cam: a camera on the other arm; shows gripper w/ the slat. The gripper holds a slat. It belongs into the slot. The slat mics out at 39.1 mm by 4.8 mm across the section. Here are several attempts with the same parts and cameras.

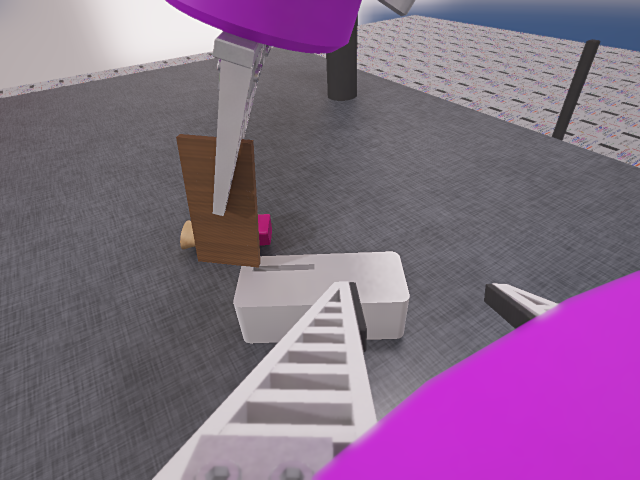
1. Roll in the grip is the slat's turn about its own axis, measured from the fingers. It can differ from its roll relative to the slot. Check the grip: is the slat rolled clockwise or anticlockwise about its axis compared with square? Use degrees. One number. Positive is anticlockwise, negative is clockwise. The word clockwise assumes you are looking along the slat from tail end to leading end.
-7
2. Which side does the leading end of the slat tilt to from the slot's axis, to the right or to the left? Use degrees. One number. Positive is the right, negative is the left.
-6
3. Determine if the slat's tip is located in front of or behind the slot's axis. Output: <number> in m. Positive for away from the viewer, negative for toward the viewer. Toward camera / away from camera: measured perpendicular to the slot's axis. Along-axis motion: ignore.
0.0112
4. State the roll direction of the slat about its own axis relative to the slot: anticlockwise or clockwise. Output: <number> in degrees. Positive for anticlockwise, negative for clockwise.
-6
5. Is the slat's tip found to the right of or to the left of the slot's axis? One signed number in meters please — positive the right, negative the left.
-0.0326

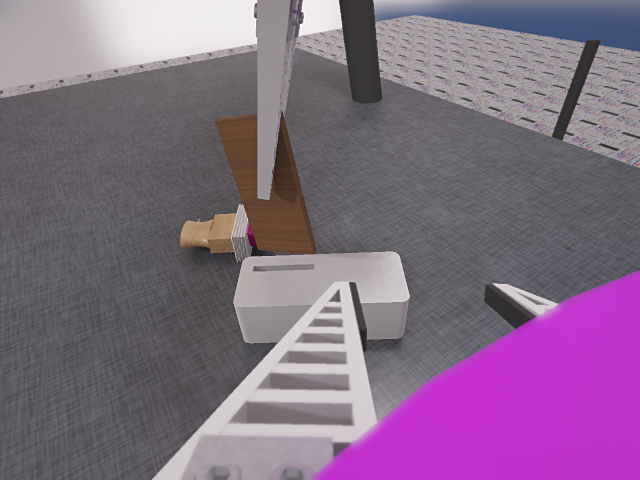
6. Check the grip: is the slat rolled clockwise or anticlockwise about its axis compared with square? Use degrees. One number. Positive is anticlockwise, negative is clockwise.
-24
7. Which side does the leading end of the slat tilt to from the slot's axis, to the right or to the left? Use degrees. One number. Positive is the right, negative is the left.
8
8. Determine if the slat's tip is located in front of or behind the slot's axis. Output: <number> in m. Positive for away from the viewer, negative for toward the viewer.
-0.0019
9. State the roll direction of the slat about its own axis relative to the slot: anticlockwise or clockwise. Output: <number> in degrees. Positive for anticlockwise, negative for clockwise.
-24
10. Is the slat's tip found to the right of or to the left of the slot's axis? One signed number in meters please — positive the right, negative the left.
0.0034

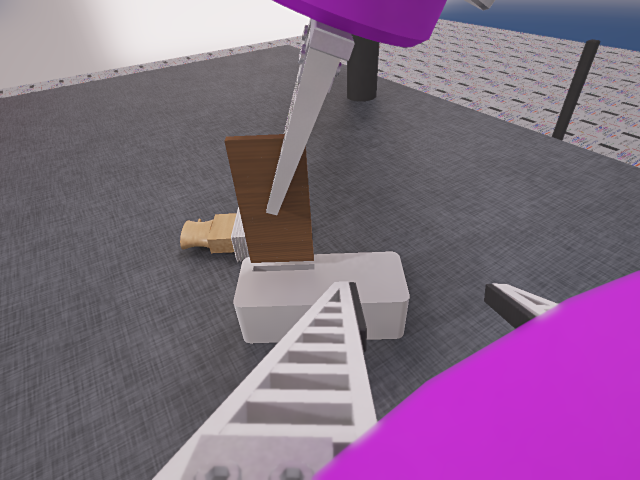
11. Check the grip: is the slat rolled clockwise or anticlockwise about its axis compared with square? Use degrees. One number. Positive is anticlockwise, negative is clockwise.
0
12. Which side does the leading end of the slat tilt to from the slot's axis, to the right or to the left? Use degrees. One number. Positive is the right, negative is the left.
0
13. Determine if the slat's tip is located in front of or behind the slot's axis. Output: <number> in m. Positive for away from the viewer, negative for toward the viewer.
0.0000
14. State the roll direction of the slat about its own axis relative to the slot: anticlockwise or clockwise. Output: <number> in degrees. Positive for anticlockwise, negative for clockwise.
0
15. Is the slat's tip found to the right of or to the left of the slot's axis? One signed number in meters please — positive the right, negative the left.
0.0000

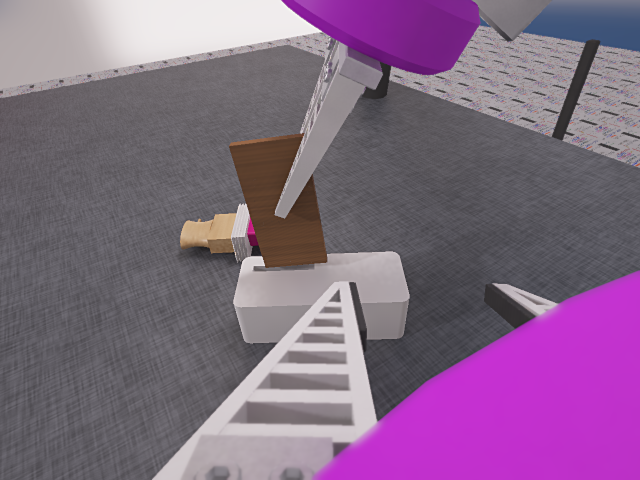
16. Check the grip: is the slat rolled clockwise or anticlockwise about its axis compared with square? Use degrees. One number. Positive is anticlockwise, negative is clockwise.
1
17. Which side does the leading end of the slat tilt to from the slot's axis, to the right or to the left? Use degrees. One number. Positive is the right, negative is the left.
5
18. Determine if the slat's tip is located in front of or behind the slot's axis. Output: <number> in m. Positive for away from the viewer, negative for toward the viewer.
-0.0018
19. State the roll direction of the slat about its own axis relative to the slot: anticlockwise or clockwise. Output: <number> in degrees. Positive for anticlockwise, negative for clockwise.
-3
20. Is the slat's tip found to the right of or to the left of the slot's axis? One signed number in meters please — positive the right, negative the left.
0.0083

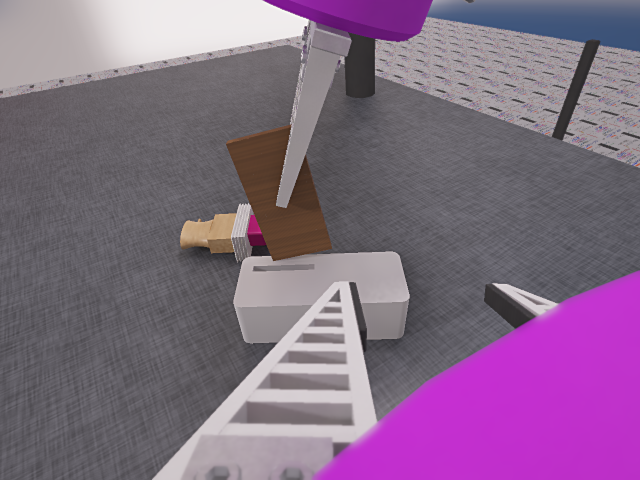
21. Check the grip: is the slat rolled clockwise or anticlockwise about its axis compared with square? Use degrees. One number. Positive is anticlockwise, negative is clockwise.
1
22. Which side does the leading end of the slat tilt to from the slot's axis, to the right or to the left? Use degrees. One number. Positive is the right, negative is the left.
11
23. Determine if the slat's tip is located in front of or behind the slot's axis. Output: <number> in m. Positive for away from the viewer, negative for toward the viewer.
0.0071
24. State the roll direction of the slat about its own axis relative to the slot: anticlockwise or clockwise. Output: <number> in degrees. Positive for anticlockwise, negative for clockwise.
1
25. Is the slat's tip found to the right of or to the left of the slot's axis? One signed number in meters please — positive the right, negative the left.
0.0130

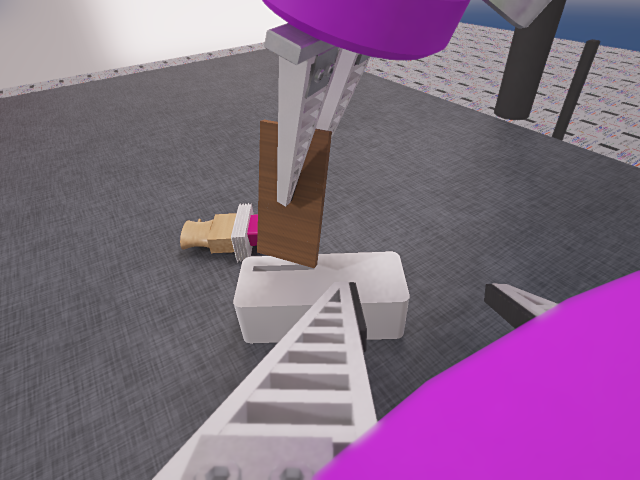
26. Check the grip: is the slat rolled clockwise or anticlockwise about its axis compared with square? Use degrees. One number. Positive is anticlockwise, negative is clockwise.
7
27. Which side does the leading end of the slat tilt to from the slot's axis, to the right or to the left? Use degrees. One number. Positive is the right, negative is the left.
-10
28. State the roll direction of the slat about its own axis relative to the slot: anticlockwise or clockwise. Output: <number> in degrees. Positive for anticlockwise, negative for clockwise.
-21
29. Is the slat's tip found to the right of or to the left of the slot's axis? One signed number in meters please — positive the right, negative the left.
0.0026

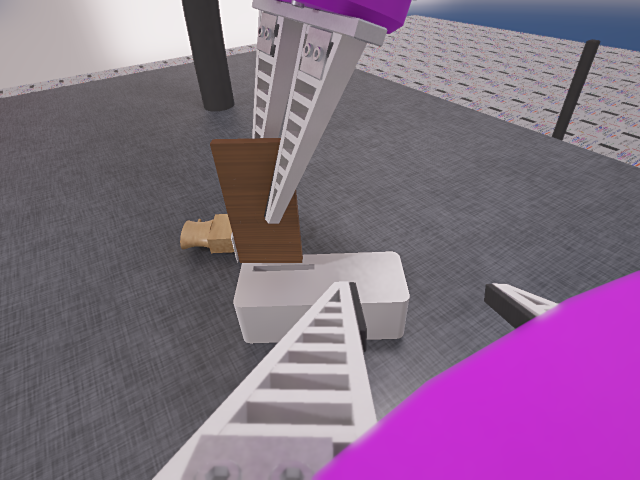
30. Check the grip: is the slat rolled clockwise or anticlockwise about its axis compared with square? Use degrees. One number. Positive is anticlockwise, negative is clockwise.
-32
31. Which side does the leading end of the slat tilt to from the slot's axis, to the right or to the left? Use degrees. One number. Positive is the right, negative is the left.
0
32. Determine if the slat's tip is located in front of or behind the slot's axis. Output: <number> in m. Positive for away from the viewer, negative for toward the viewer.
0.0015
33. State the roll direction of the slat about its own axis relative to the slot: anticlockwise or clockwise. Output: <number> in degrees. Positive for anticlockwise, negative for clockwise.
-3
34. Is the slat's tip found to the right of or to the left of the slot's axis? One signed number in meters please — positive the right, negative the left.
-0.0068
